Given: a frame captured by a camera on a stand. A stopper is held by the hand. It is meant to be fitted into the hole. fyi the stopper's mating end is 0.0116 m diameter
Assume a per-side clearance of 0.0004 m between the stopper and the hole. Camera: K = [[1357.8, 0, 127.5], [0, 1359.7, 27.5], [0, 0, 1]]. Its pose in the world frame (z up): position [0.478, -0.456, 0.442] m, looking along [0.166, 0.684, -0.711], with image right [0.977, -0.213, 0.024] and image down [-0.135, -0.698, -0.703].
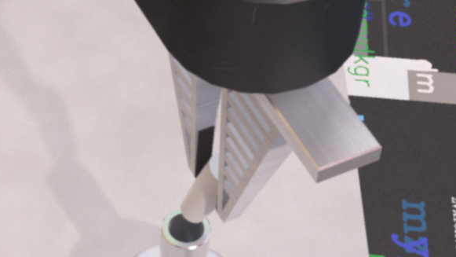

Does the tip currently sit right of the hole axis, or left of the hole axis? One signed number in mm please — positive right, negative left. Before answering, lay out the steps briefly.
Tip at (193, 210), hole at (186, 227)
Gap along the axis ≈ 6.8 mm
Pushed straight in, it lands at (192, 222)
Its miss has a component of 5.4 px right
Scale that way ≈ 2.98 px/mm
Offset = 5.4 / 2.98 = 1.8 mm
Final answer: 1.8
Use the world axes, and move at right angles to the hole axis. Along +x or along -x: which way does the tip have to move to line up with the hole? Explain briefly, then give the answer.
Move right ≈ -1.8 mm, along [0.95, -0.32, 0.00]
Move farther from the camera ≈ -2.4 mm, along [0.32, 0.95, 0.00]
x: -1.8 × 0.95 + -2.4 × 0.32 = -2.5 mm
Final answer: -x
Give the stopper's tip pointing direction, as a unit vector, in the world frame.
[-0.29, 0.19, -0.94]
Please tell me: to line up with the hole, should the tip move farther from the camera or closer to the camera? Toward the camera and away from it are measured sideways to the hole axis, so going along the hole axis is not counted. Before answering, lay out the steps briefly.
Tip at (193, 210), hole at (186, 227)
Gap along the axis ≈ 6.8 mm
Pushed straight in, it lands at (192, 222)
Its miss has a component of 5.7 px farther from the camera
Scale that way ≈ 2.41 px/mm
Offset = 5.7 / 2.41 = 2.4 mm
Final answer: Closer
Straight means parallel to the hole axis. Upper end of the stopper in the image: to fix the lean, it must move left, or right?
left
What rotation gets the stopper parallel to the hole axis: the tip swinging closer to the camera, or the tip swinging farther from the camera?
Closer
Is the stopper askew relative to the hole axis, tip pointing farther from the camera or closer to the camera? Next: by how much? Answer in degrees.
6° farther
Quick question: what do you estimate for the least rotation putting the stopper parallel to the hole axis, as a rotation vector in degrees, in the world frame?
[-11, -17, 0]
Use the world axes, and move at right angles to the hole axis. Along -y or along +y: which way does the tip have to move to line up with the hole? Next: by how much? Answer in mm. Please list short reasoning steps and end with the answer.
Move right ≈ -1.8 mm, along [0.95, -0.32, 0.00]
Move farther from the camera ≈ -2.4 mm, along [0.32, 0.95, 0.00]
y: -1.8 × -0.32 + -2.4 × 0.95 = -1.7 mm
Final answer: 1.7 mm -y
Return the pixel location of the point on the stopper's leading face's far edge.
(194, 198)
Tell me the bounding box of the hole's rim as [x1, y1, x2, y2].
[167, 213, 204, 242]
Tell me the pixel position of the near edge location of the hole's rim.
(184, 242)
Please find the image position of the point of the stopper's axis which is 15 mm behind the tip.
(210, 189)
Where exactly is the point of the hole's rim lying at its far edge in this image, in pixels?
(187, 213)
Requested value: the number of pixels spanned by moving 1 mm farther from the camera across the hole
2.4
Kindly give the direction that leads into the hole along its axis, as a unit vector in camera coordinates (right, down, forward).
[-0.02, 0.70, 0.71]
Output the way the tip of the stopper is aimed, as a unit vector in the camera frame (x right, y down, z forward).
[-0.34, 0.57, 0.75]
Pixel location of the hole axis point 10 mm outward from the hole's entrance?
(187, 209)
